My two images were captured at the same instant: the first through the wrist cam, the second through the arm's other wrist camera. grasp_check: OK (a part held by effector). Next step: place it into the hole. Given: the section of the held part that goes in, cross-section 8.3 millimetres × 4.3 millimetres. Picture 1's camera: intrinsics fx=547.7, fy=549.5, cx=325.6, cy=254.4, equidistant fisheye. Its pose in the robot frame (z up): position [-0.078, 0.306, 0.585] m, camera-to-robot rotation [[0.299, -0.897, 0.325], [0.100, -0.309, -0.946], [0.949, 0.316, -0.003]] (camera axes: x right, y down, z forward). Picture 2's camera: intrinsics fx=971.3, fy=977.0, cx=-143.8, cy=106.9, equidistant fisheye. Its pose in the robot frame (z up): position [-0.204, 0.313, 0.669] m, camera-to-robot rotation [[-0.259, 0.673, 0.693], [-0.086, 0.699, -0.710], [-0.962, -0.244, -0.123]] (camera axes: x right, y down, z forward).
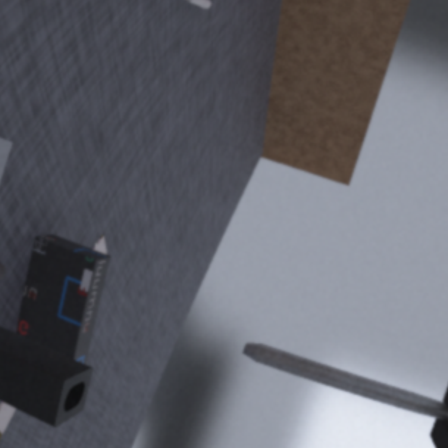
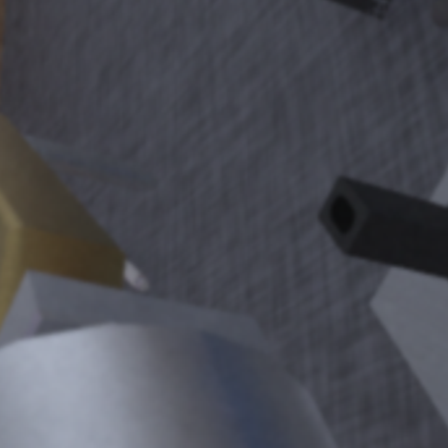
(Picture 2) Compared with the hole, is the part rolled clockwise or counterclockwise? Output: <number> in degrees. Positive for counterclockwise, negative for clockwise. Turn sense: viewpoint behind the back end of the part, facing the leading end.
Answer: 0

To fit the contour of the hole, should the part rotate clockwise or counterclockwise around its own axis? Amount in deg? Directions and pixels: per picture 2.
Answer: 0°

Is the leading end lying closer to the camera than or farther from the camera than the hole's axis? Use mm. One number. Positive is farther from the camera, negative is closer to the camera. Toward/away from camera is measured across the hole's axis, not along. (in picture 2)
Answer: 34

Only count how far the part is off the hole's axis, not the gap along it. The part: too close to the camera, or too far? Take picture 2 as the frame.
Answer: Too far

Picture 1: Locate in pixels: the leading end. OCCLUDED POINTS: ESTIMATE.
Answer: [244, 347]

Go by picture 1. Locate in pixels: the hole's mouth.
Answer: [74, 396]

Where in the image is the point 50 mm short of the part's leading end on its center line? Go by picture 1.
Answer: [428, 406]

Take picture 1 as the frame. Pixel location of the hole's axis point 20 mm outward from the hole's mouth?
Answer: [156, 430]

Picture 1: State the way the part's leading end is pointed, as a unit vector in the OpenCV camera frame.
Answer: [-0.95, -0.32, 0.00]

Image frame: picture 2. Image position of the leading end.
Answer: [152, 181]

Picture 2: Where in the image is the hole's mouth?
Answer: [342, 214]

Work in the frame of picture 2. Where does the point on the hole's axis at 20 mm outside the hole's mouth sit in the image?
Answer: [266, 194]

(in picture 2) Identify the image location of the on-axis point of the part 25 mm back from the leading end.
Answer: [54, 156]

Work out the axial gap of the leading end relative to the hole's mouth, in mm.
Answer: 30 mm

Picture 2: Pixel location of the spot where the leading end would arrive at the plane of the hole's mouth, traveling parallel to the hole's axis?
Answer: [259, 208]

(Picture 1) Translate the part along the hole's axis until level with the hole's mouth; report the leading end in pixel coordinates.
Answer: [138, 309]

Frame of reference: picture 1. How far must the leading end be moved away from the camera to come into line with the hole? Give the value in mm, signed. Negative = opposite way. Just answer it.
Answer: -23

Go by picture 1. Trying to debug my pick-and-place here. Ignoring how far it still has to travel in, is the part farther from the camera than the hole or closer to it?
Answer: Farther

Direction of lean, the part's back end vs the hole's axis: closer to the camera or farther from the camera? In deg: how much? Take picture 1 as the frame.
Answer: 0°
